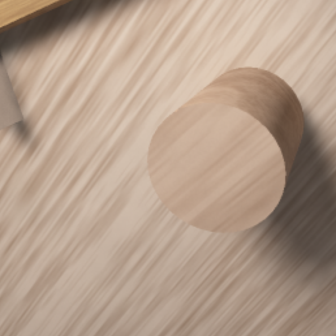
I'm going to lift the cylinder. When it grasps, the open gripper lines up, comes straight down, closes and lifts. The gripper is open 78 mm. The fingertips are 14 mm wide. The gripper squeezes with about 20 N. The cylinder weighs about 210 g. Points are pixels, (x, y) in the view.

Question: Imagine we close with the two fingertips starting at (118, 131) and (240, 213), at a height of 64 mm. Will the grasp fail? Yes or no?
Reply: Yes
